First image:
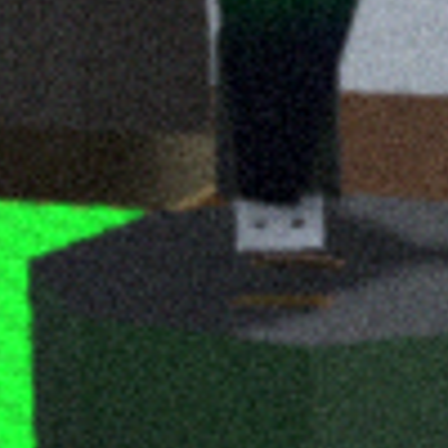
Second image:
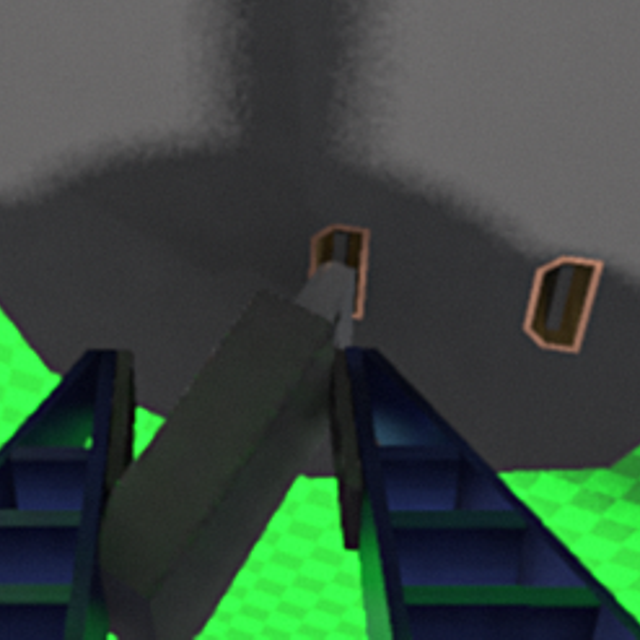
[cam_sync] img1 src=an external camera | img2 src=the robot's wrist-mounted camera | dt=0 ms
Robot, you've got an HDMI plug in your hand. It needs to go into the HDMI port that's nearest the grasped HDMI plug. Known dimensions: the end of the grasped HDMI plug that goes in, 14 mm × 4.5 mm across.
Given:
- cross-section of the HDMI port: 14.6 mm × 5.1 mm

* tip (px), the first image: (280, 251)
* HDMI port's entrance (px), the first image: (296, 262)
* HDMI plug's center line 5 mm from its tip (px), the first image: (280, 221)
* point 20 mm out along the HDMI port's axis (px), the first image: (294, 144)
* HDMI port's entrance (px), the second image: (337, 271)
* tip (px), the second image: (336, 298)
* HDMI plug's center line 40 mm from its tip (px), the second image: (135, 599)
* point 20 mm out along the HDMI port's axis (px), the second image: (315, 424)
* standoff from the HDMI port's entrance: 1.9 mm
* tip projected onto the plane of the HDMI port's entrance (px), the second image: (338, 285)
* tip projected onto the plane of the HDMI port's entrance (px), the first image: (281, 263)
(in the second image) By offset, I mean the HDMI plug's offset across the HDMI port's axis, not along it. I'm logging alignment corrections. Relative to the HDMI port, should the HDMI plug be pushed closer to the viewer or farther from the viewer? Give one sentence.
It should be pushed closer to the viewer.
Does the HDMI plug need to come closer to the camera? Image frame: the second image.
Yes.
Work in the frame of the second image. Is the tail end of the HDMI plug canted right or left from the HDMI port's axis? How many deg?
left, 21 degrees
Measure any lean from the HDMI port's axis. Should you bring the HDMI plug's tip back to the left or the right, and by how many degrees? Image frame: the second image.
The left, 21°
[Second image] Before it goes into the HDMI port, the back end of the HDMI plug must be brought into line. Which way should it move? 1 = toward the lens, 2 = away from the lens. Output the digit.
1
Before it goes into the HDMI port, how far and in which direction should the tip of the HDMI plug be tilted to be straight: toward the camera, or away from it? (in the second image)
4° away from the camera
